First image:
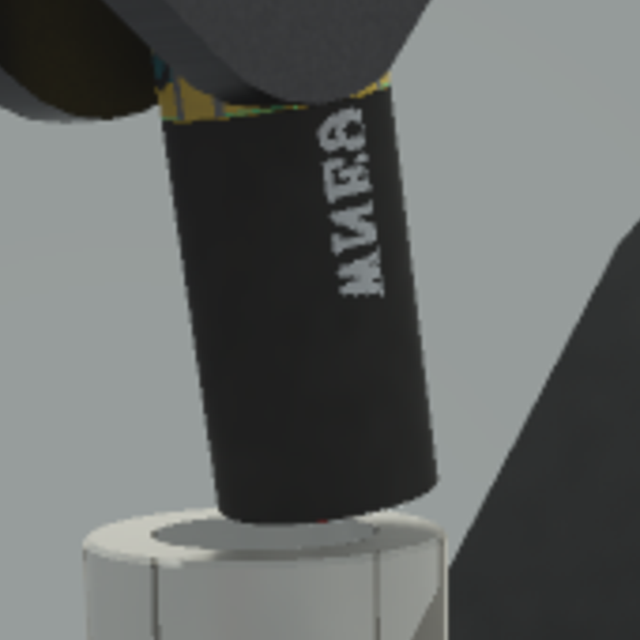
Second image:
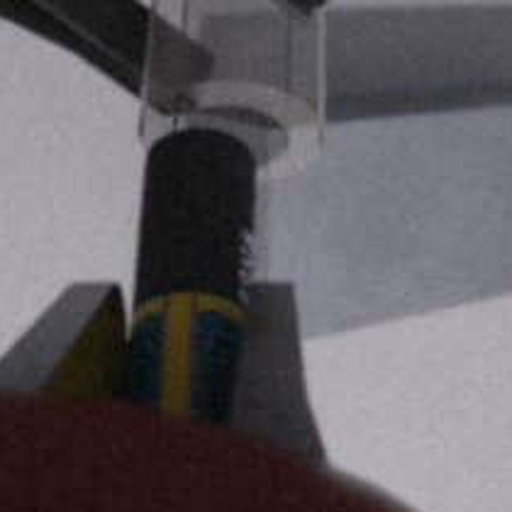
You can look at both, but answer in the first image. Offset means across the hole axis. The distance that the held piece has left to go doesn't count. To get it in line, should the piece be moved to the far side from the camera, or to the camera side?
To the far side from the camera, 1.3 mm.
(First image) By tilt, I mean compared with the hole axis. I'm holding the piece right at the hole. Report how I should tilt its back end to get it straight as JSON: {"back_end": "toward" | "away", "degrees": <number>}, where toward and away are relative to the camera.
{"back_end": "away", "degrees": 4.6}
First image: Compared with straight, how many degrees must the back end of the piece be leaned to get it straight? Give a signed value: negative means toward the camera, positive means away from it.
+4.6°
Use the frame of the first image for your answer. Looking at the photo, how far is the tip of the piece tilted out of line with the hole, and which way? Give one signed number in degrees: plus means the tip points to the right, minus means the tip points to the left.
6.7°
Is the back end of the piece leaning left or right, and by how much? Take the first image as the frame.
Left, 6.7°
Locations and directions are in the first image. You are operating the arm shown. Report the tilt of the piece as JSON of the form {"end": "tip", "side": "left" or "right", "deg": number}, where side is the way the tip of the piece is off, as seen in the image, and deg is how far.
{"end": "tip", "side": "right", "deg": 6.7}
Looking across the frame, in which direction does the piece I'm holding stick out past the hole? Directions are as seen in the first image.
To the right.
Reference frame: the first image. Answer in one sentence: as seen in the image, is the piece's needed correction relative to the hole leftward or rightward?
Its needed correction is leftward.
